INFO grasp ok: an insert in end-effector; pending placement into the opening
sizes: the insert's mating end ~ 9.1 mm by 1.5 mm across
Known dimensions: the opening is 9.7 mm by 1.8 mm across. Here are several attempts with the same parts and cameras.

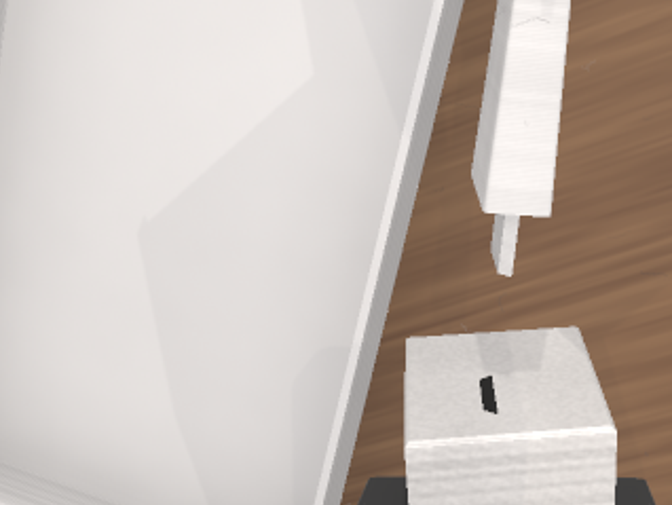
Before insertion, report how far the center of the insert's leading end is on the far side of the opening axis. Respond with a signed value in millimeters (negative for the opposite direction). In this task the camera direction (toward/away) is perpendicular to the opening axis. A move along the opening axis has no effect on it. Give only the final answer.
-0.3
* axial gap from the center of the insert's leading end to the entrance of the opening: 19.0 mm

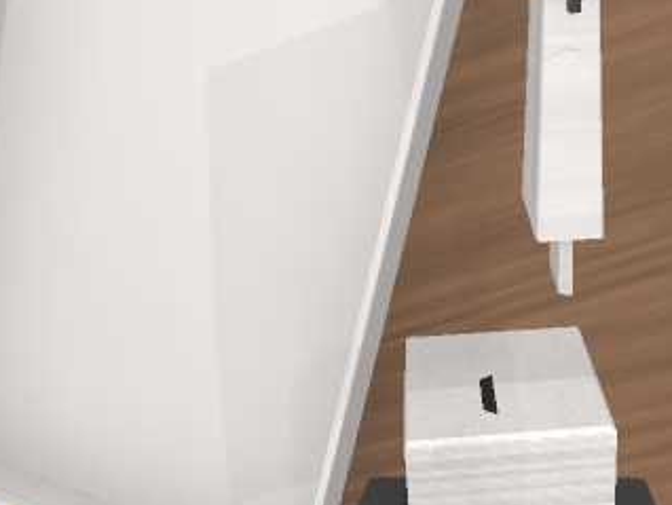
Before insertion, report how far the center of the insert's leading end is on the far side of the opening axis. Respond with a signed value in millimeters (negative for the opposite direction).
0.6
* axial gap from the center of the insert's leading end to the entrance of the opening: 16.2 mm

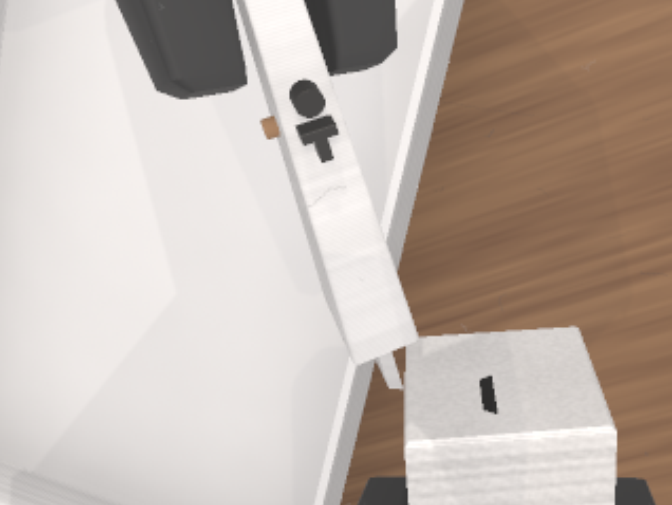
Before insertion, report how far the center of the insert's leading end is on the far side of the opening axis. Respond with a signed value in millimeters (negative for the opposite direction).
-3.2
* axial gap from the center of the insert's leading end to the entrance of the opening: 6.6 mm

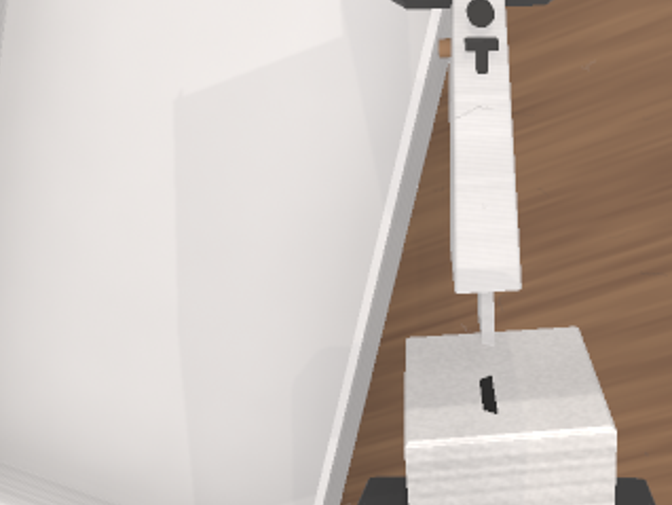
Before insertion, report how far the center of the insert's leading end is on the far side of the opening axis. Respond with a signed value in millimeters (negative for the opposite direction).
0.0
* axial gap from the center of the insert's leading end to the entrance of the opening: 9.4 mm

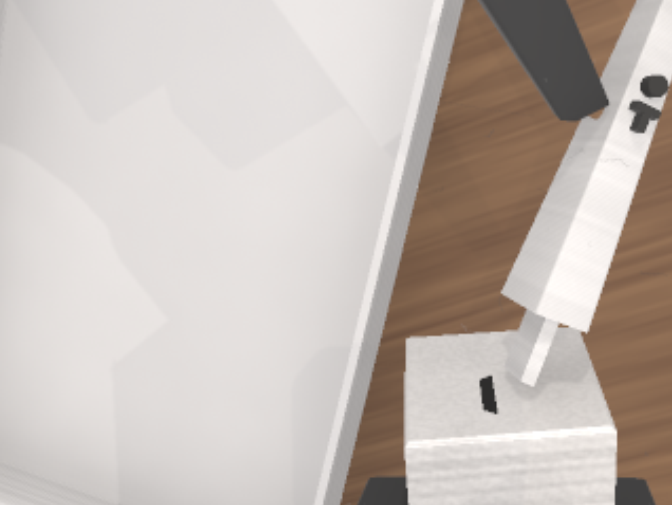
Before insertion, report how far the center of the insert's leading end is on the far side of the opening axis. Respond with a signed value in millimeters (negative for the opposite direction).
0.6
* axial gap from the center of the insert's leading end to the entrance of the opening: 2.3 mm
